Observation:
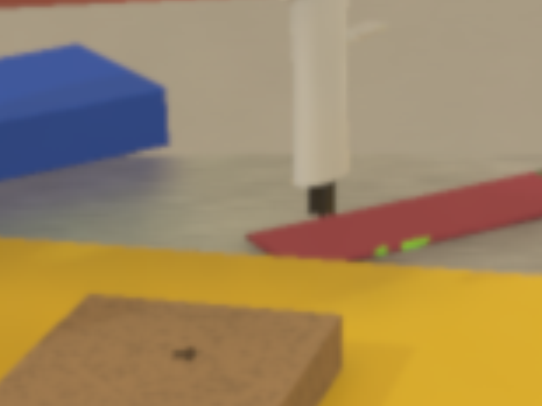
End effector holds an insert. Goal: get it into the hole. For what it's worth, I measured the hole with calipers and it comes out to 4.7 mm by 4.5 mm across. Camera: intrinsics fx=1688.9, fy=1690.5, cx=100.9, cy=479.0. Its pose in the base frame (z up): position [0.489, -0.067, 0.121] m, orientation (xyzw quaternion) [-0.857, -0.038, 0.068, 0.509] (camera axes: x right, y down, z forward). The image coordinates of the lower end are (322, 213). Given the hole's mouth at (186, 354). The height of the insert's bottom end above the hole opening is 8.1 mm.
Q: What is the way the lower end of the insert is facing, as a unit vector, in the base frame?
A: [0.00, 0.00, -1.00]
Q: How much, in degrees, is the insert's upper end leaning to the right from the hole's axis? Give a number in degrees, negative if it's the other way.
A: 0
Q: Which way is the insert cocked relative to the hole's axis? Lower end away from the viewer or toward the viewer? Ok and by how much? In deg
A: 0°
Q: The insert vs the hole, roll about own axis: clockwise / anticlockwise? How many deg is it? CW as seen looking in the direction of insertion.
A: Hard to tell from this view: somewhere between 49° clockwise and 9° anticlockwise. A closer look or another angle would help.
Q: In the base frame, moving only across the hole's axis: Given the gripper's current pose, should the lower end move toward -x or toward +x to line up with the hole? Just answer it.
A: -x
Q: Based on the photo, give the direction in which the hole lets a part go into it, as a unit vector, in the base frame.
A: [0.00, 0.00, -1.00]
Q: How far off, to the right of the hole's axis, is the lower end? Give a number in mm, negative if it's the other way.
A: 18.3
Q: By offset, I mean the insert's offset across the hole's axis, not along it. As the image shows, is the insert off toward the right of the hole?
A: Yes
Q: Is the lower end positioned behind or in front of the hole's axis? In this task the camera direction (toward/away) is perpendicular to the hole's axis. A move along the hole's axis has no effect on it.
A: Behind
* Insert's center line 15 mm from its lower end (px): (320, 105)
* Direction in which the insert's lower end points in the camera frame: [0.08, 0.88, 0.47]
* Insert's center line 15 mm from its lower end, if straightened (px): (320, 105)
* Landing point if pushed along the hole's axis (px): (323, 269)
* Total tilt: 0°
